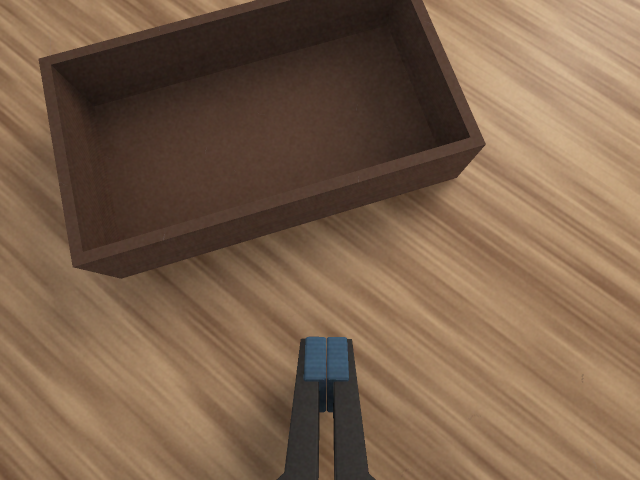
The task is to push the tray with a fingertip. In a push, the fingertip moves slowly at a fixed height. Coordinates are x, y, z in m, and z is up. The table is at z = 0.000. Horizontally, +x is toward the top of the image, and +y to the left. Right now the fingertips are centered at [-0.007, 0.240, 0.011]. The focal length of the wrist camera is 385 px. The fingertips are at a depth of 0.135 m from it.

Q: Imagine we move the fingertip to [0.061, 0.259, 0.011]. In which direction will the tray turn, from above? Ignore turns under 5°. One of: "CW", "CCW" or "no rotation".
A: no rotation

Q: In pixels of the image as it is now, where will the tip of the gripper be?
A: [277, 172]

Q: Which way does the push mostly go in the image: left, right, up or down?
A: up

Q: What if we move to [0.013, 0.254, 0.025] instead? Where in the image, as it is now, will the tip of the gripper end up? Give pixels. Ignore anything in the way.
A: [284, 292]

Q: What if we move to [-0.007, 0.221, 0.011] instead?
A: [382, 354]

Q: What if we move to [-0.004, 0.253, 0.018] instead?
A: [288, 343]

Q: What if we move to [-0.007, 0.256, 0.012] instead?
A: [281, 354]
